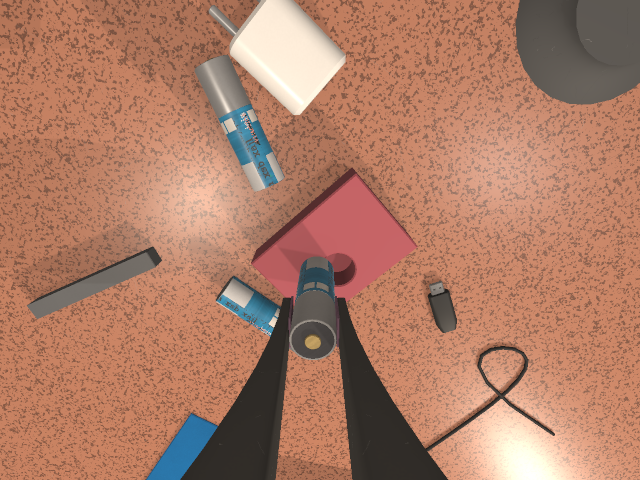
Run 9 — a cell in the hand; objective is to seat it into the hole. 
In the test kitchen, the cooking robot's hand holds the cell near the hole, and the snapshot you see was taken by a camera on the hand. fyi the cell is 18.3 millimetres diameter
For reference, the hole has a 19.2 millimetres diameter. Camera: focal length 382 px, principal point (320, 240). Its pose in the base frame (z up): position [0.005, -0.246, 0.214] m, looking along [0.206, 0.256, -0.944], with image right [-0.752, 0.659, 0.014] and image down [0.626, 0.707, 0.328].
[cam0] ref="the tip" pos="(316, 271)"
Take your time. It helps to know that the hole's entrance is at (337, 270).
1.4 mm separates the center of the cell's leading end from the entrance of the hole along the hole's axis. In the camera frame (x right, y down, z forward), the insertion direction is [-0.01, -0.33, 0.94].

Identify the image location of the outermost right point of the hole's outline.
(355, 268)
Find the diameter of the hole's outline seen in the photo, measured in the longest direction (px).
35
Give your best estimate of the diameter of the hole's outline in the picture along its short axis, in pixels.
32
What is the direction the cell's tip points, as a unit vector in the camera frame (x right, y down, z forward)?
[0.02, -0.33, 0.94]
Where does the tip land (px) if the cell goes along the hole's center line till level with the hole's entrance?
(316, 270)
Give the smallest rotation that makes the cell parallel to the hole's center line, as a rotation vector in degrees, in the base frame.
[-1, -1, 0]
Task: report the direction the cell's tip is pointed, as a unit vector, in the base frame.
[-0.02, 0.02, -1.00]
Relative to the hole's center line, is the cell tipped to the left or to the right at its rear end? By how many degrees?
2° left
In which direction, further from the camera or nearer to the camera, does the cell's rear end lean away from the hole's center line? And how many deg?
0°
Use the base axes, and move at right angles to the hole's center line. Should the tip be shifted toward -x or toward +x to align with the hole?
-x
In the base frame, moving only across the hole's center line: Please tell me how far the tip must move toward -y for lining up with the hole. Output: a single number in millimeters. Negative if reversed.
-7.3
